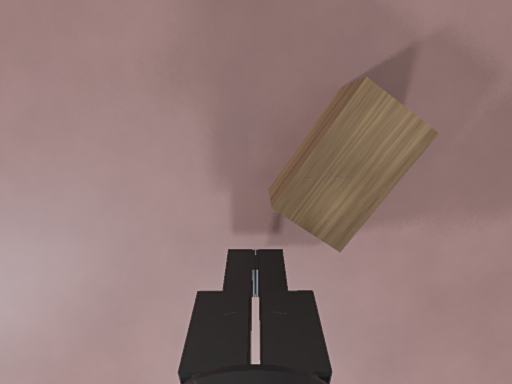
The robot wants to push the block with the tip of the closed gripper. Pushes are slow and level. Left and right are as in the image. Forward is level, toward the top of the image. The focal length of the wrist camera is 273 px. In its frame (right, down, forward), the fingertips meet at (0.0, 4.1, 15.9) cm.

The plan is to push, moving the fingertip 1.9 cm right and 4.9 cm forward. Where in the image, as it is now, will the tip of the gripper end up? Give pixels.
(291, 180)

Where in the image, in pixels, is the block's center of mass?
(340, 165)

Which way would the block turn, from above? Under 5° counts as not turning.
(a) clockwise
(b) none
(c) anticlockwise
a
